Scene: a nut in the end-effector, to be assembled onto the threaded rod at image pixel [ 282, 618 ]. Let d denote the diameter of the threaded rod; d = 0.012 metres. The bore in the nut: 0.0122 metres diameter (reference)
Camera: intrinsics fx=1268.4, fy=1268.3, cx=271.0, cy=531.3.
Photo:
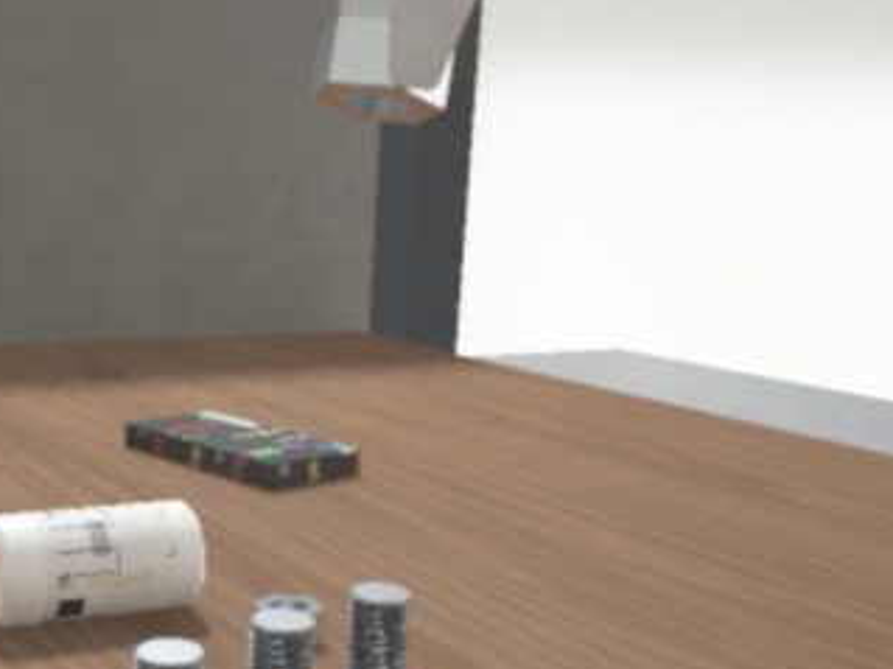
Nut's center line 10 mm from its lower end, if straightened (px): (379, 38)
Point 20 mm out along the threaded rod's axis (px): (286, 511)
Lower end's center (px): (375, 104)
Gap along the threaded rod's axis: 88.2 mm
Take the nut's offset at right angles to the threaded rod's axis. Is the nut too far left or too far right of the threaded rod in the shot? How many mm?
Right, 11.9 mm
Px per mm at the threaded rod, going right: 5.6
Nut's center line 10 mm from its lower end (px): (386, 42)
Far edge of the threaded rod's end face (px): (283, 608)
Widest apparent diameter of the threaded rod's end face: 64 px
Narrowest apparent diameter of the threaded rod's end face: 22 px
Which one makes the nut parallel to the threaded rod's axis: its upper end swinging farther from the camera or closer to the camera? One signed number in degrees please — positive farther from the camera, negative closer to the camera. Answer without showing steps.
-12.9
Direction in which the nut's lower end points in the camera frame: [-0.16, 0.98, 0.06]
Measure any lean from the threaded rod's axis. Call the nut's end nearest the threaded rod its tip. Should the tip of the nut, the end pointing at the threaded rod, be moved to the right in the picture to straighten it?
Yes
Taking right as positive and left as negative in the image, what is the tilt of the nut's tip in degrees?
-6.9°
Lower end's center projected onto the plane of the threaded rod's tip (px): (348, 620)
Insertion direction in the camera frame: [-0.03, 0.96, 0.28]
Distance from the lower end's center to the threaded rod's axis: 11.9 mm
